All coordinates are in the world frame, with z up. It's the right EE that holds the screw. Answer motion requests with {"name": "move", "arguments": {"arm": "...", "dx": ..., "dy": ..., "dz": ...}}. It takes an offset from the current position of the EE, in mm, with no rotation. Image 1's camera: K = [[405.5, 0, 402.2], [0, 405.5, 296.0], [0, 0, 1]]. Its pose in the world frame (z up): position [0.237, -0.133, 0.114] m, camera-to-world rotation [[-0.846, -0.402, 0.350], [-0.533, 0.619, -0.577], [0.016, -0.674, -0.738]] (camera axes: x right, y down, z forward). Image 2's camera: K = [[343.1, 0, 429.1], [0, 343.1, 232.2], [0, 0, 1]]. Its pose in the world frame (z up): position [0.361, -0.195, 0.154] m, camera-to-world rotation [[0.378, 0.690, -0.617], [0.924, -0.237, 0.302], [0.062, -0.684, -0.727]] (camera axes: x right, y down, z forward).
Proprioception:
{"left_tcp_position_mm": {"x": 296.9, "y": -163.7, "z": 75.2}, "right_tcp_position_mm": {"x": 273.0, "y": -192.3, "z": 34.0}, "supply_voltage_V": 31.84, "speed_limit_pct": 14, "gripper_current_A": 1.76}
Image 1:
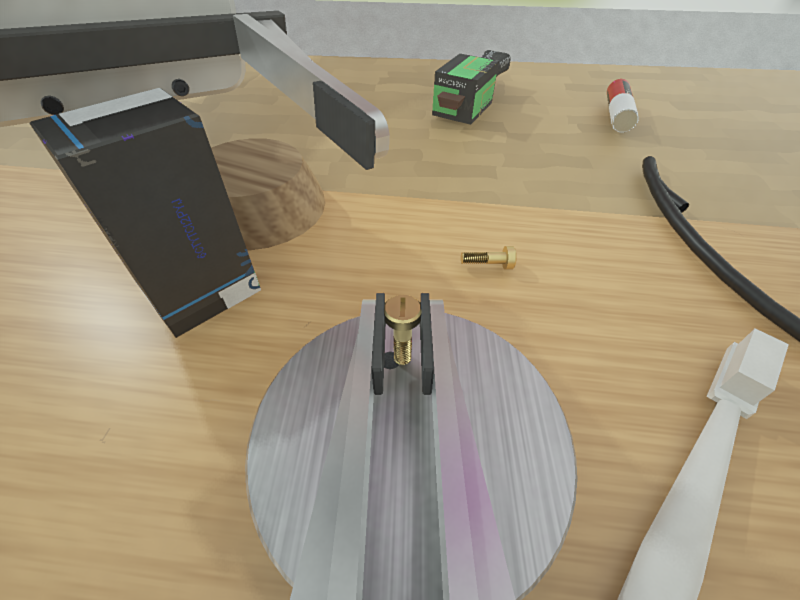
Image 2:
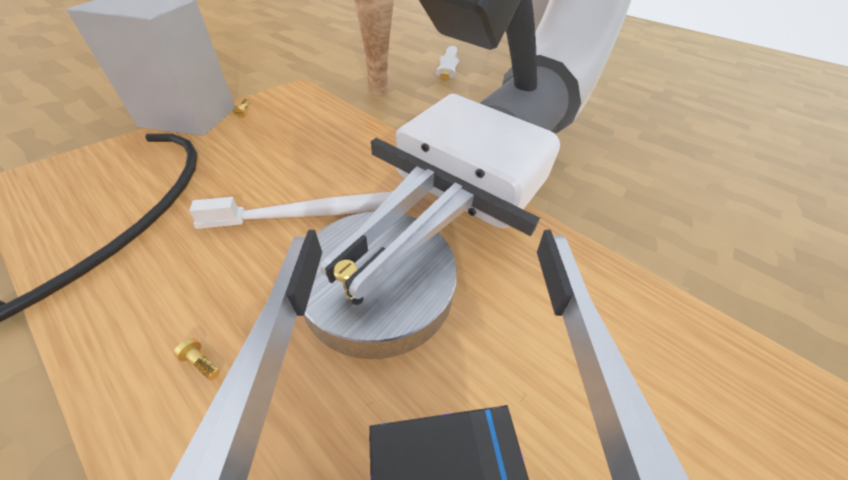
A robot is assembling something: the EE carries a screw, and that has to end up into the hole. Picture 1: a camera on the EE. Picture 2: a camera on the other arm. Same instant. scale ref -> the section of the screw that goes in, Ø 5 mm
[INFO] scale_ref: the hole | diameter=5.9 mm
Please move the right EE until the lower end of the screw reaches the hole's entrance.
{"name": "move", "arguments": {"arm": "right", "dx": 2.8, "dy": 2.1, "dz": -0.8}}
